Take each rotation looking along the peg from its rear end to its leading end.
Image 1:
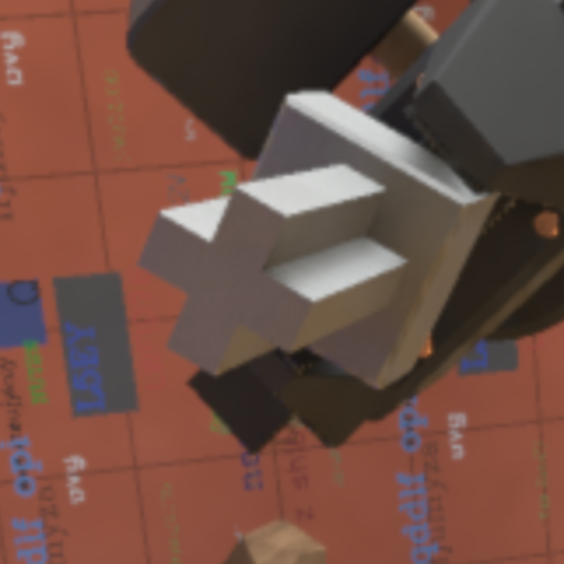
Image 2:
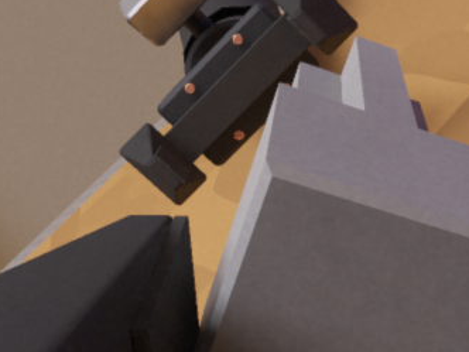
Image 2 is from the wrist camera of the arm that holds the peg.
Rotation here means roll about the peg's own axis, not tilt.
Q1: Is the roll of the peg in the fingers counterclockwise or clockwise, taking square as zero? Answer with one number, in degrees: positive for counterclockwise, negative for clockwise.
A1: -19
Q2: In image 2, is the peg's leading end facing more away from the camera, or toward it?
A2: Away
